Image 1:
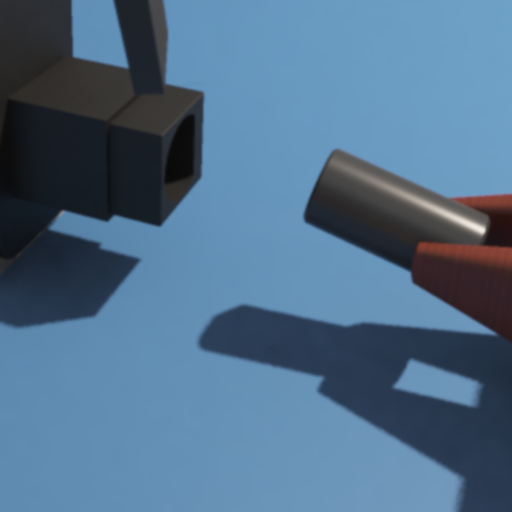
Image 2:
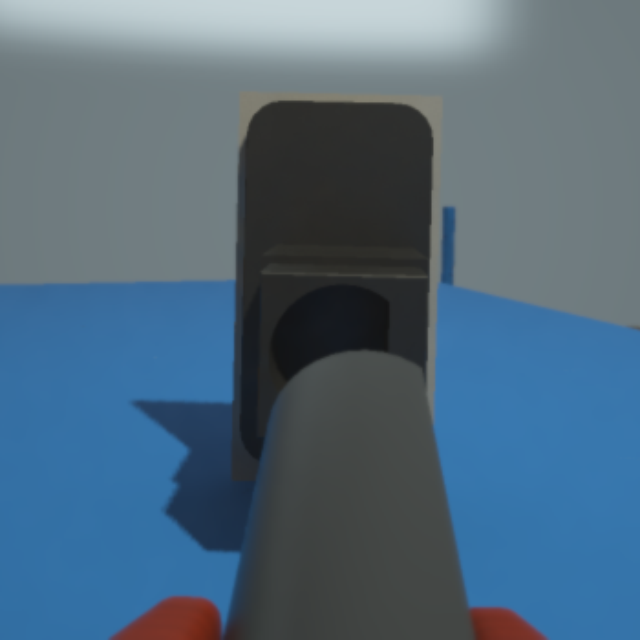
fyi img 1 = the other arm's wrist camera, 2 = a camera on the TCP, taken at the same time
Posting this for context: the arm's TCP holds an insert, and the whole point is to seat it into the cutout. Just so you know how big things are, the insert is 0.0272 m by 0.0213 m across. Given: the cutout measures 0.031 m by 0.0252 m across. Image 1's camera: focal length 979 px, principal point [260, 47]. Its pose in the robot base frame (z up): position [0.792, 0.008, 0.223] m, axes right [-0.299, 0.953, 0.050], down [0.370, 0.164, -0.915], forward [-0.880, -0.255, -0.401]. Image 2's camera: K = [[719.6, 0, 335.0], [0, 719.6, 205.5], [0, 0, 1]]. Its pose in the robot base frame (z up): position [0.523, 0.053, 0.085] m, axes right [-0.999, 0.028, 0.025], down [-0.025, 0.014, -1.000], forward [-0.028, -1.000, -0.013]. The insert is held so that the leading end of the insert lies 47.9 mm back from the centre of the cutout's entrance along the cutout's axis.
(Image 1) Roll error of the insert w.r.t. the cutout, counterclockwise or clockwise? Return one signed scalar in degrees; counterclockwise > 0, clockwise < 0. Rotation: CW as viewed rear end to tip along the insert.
0.0
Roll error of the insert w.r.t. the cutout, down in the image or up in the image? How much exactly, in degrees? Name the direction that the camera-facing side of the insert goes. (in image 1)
0.0 degrees
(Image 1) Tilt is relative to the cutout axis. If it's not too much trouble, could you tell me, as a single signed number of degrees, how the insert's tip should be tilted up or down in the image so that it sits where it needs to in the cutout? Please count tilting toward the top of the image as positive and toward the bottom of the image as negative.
-11.6°
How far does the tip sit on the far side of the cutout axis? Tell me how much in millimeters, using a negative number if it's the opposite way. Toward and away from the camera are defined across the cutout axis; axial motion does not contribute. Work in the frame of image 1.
3
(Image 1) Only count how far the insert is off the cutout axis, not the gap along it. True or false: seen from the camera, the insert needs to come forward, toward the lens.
True
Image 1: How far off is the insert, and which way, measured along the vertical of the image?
2 mm toward the top
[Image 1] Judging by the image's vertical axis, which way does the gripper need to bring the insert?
Down
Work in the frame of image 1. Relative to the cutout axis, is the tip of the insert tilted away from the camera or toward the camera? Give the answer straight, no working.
Toward
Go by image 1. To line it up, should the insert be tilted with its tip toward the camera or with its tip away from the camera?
Tilt it 7.4° with its tip away from the camera.
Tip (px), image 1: [318, 183]
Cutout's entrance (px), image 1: [183, 157]
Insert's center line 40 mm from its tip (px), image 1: [430, 235]
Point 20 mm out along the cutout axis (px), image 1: [237, 170]
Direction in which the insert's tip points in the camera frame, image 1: [-0.90, -0.39, 0.19]
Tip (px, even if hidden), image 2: [363, 433]
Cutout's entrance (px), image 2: [342, 358]
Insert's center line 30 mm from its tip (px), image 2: [366, 596]
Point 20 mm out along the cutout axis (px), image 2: [341, 382]
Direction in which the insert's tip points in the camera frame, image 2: [0.02, -0.25, 0.97]
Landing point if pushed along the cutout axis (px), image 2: [358, 358]
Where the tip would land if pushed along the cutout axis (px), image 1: [187, 153]
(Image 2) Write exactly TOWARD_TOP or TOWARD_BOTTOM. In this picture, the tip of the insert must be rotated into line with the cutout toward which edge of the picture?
TOWARD_BOTTOM
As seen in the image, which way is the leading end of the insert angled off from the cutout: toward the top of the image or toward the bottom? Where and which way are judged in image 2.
top
